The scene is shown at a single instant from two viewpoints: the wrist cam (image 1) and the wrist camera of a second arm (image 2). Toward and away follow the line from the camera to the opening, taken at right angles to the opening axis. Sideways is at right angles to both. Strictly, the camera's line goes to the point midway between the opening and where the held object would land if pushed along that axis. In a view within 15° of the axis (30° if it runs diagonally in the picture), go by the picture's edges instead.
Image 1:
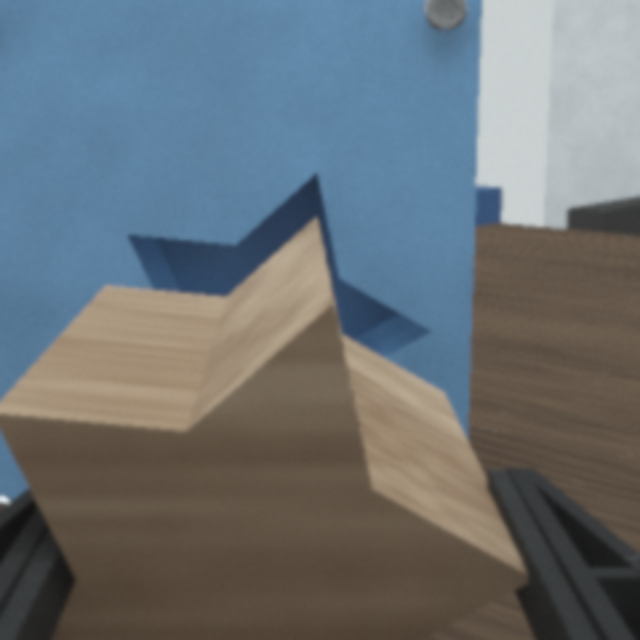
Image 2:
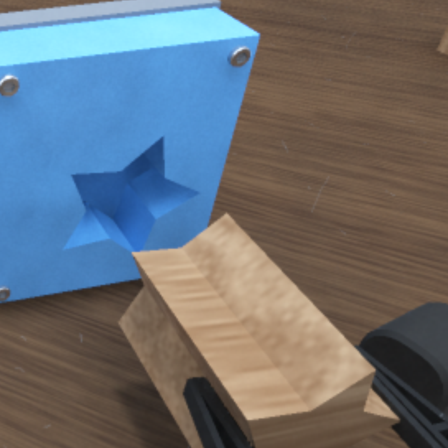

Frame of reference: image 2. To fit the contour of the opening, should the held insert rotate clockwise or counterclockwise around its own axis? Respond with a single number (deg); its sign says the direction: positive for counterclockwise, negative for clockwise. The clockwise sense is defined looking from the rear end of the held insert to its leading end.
0

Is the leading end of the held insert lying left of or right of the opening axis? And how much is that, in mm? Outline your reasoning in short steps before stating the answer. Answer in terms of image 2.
Leading end at [185, 278], opening at [127, 204]
Gap along the axis ≈ 36.9 mm
Pushed straight in, it lands at [128, 202]
Its miss has a component of 1.7 px right
Scale that way ≈ 3.17 px/mm
Offset = 1.7 / 3.17 = 0.5 mm
Answer: right, 0.5 mm
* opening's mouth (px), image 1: [264, 331]
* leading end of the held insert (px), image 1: [259, 392]
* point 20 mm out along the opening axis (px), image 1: [261, 363]
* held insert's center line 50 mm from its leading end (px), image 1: [241, 565]
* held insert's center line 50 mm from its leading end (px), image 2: [301, 431]
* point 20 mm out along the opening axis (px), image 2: [156, 242]
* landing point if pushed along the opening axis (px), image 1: [266, 327]
